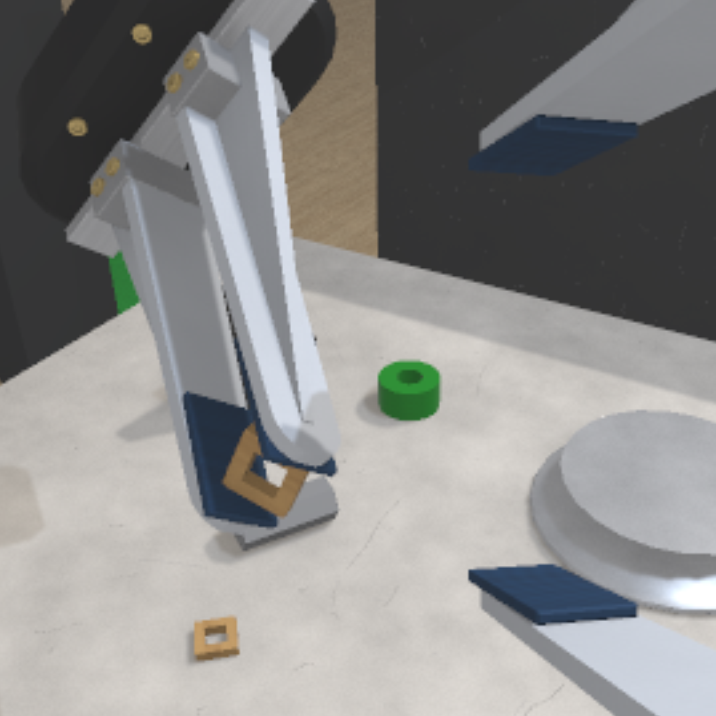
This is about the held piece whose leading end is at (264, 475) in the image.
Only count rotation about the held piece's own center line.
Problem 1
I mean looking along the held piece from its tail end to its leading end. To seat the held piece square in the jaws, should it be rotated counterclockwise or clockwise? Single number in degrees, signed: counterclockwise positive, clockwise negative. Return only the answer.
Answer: 18
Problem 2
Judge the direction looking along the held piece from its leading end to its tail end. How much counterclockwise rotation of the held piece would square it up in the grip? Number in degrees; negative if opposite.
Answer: -18
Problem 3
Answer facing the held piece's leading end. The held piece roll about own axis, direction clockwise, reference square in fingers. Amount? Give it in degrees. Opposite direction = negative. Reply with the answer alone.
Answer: -18
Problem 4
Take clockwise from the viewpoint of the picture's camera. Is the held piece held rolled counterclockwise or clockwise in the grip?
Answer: counterclockwise
